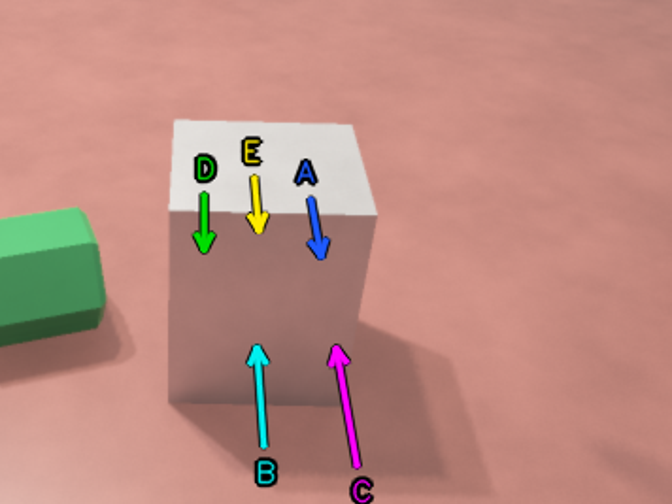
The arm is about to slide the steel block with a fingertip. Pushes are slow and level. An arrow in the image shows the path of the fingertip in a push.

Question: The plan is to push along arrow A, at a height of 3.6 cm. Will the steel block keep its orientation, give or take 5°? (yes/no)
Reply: no
